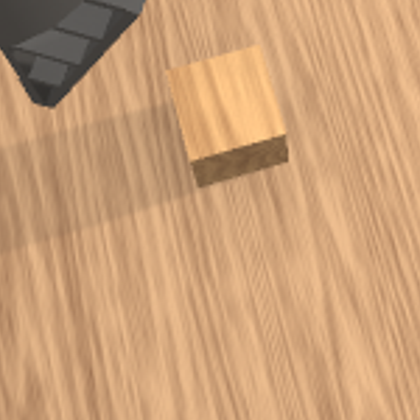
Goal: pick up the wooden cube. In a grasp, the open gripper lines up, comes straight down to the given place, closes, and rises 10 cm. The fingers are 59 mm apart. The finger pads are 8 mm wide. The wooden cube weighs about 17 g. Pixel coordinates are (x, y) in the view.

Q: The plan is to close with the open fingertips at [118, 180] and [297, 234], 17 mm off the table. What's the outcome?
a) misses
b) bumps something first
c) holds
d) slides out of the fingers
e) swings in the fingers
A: a
